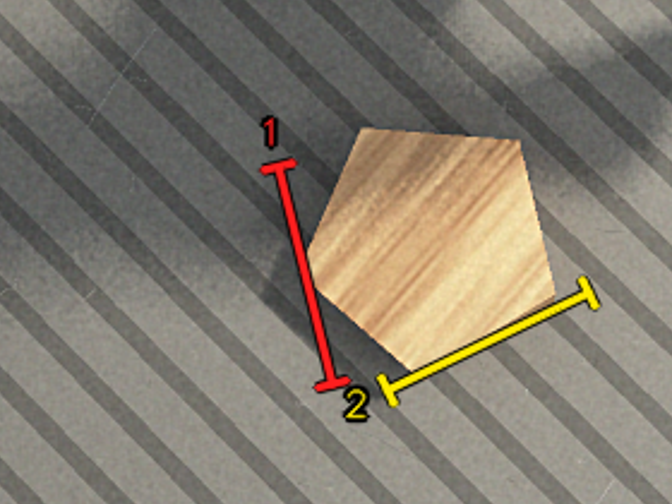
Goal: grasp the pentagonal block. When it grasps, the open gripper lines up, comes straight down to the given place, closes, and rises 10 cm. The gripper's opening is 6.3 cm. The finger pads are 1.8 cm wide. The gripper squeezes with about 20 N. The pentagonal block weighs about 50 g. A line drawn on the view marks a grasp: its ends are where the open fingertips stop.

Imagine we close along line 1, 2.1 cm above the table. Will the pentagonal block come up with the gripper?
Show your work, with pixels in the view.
Open fingertips: (278, 166) and (332, 384)
Way in: clear.
The fingers overlap it by 0.4 cm from their tips.
They meet a corner or a slope.
That's too steep for friction to hold.
Answer: No
